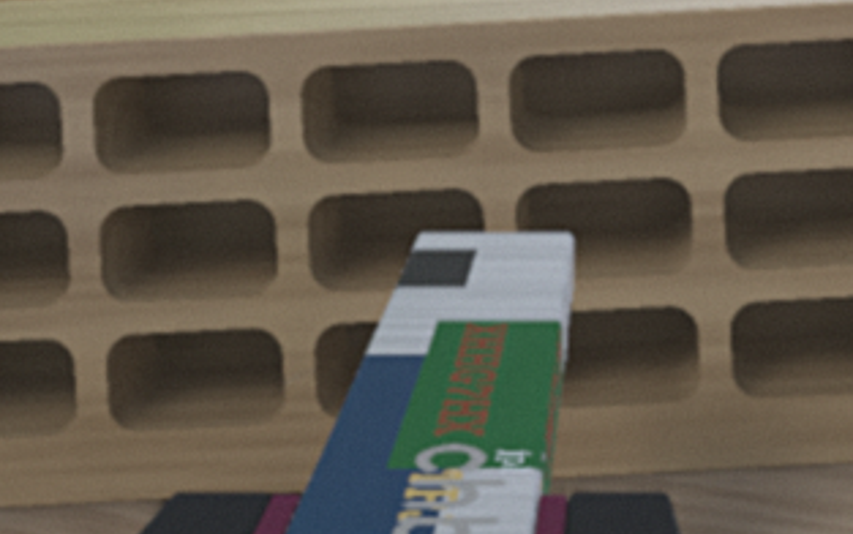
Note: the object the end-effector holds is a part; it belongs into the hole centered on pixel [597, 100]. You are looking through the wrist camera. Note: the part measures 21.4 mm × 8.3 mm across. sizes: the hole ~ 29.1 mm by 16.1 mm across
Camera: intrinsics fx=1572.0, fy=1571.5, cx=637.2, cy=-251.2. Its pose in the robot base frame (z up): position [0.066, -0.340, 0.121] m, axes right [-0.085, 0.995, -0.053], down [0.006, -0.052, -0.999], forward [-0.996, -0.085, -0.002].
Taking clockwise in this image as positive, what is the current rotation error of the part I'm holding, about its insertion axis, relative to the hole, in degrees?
+3°
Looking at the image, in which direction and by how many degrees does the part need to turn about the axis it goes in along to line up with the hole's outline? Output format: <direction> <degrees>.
counterclockwise 3
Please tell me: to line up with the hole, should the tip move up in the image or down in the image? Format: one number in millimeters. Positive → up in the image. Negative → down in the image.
12.6
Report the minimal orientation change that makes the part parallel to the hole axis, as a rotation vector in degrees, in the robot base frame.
[0, 0, 0]
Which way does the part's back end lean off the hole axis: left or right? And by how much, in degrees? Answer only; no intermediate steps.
0°
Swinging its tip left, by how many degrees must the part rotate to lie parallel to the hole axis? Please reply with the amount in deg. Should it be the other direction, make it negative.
0
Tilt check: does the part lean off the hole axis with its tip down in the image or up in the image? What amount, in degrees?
0°
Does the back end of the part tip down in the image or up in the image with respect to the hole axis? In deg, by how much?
0°
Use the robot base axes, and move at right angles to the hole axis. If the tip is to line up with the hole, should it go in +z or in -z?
+z
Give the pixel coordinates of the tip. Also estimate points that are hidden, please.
(495, 262)
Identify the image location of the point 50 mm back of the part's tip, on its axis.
(452, 418)
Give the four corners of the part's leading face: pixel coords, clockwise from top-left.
(417, 232), (573, 232), (573, 292), (417, 292)
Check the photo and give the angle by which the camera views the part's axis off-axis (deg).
19°
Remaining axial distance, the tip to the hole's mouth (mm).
Unclear when looking along the axis: probably 38 to 65 mm. A side view would help.
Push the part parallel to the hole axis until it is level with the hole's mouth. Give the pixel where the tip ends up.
(519, 177)
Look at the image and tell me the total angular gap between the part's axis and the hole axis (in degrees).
0°
